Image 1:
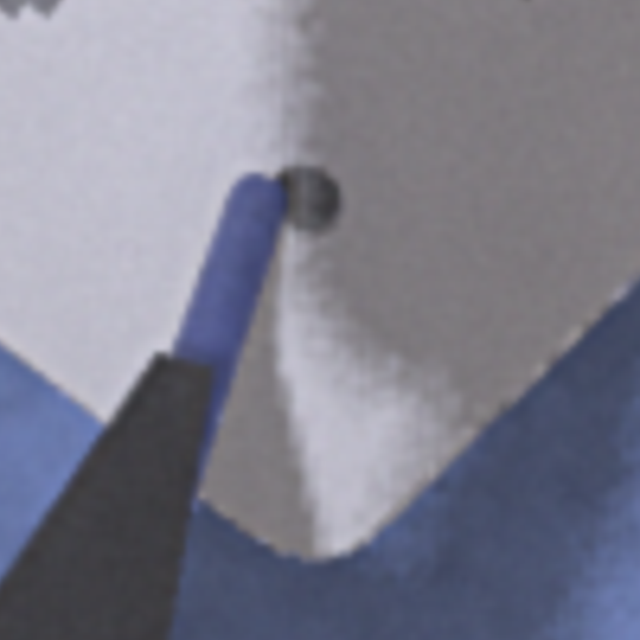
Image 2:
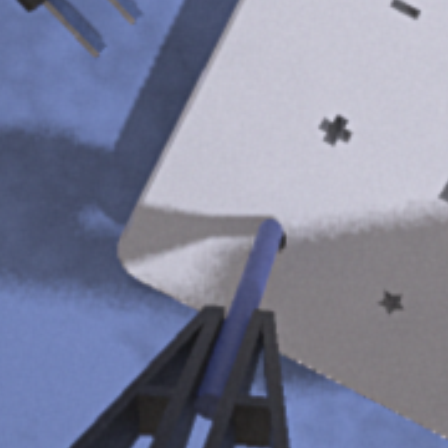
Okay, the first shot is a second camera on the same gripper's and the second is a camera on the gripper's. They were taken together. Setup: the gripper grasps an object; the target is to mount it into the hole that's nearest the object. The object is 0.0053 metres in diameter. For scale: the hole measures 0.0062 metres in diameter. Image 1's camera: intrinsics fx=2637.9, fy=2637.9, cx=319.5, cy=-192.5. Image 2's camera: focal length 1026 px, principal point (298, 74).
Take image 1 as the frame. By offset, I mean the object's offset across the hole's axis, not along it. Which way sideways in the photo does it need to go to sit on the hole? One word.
right
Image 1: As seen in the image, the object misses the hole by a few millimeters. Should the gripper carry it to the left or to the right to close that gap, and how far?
To the right, 3.7 mm
